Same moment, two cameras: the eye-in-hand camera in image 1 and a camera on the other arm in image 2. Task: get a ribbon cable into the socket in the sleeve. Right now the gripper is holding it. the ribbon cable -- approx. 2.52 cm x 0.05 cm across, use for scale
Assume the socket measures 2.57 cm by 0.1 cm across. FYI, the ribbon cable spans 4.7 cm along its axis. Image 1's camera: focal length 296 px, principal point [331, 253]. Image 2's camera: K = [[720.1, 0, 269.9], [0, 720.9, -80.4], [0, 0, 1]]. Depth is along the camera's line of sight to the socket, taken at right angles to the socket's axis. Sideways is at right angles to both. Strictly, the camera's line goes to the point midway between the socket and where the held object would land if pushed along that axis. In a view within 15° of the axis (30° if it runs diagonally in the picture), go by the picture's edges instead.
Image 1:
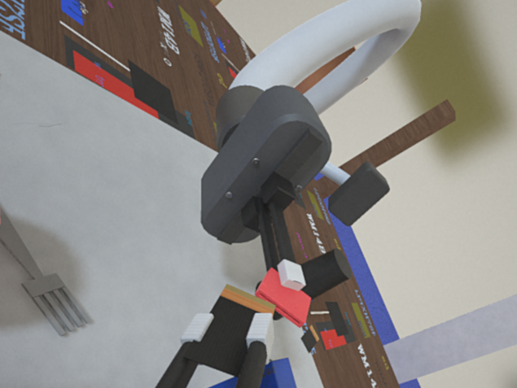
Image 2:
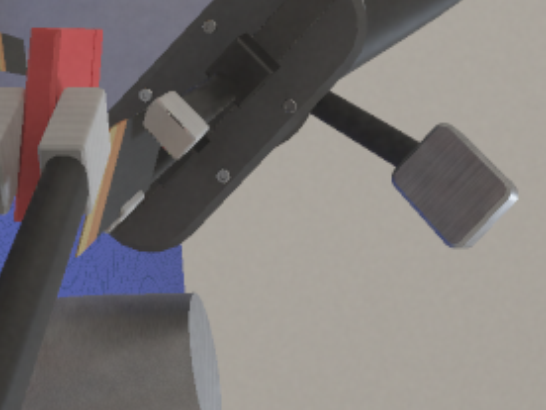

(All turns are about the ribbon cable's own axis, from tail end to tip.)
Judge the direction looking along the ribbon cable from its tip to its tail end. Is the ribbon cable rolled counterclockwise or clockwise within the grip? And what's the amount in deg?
counterclockwise, 29°
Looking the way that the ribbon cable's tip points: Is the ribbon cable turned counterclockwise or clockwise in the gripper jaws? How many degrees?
clockwise, 29°
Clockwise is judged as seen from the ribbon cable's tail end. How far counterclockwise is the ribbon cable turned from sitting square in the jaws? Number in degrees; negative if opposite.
-29
